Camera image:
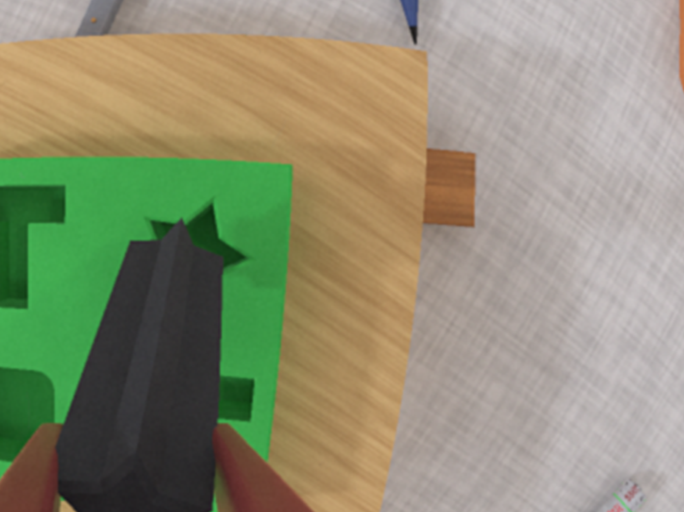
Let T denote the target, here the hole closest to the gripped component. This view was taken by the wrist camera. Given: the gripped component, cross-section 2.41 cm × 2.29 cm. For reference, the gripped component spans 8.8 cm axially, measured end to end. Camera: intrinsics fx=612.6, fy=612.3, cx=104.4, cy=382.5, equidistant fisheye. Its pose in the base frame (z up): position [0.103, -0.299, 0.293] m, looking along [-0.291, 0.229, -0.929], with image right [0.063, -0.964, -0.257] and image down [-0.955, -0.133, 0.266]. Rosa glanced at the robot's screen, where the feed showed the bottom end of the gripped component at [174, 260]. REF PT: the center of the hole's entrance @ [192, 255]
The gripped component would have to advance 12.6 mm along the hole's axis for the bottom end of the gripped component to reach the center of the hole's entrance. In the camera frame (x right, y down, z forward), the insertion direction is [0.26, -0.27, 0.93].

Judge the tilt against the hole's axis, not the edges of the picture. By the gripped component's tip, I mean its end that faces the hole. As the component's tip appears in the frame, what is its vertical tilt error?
Tip tilted up

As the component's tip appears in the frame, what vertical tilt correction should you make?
Tip tilted down

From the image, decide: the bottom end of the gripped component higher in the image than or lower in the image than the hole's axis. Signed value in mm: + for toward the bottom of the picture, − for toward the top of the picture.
0.6

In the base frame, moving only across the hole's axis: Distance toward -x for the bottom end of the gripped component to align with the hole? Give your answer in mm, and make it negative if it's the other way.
-0.8

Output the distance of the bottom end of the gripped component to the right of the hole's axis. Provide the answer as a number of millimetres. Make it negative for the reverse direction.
-3.1

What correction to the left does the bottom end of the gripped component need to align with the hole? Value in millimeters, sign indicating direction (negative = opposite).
-3.1

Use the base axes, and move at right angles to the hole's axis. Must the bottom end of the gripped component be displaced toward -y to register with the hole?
Yes

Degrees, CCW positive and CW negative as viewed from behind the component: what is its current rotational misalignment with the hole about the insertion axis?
10°

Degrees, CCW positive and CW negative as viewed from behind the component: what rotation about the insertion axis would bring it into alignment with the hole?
-10°

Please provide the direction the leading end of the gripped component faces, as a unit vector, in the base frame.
[0.33, 0.09, -0.94]

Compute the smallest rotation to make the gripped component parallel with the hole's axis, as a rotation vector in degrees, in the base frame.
[-5, 20, 0]

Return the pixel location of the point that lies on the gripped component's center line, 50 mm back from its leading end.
[153, 369]

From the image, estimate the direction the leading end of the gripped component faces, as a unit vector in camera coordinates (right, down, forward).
[0.17, -0.58, 0.80]

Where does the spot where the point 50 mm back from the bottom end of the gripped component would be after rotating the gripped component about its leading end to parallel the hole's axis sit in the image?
[133, 280]

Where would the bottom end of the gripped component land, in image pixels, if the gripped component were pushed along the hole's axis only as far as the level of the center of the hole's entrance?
[181, 257]
